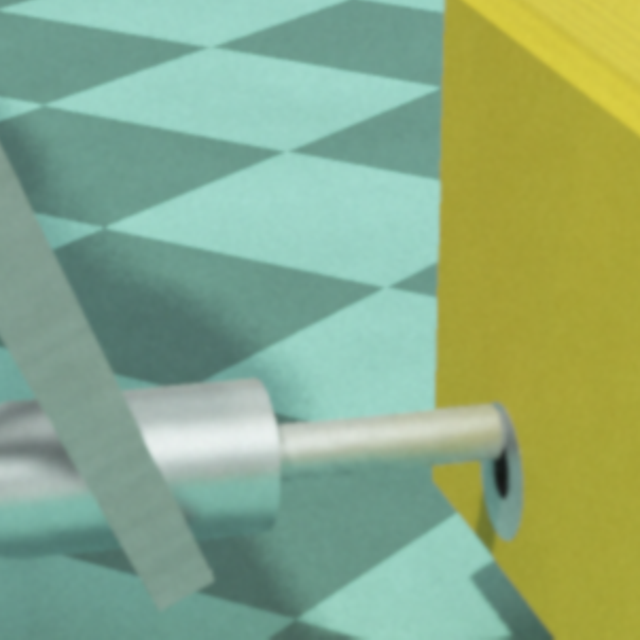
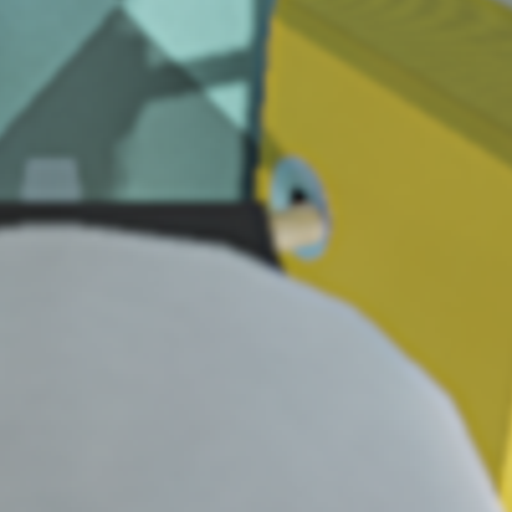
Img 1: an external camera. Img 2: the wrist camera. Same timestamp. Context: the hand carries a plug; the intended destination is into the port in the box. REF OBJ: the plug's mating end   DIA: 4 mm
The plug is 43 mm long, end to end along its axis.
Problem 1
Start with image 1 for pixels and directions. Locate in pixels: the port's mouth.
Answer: [501, 471]

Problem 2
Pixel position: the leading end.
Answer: [500, 430]

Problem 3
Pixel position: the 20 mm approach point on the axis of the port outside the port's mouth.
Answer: [235, 498]

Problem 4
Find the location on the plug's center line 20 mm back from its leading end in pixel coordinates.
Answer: [233, 457]

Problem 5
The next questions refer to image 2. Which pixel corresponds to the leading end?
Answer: [316, 221]

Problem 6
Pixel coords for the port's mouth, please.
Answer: [300, 207]

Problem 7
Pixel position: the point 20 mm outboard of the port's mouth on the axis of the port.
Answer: [118, 249]

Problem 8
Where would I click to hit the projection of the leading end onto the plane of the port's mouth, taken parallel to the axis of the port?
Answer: [318, 220]

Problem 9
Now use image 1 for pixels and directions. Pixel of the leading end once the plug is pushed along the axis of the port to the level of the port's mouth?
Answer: [502, 430]

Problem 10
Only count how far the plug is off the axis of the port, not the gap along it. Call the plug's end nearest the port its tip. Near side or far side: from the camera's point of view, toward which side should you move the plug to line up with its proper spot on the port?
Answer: Far side

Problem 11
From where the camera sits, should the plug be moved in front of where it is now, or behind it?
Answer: behind

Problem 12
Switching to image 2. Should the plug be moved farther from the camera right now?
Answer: Yes

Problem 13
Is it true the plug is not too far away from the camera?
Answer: Yes

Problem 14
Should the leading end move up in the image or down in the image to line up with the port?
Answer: Up

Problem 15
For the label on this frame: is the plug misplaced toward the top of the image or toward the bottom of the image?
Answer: Bottom
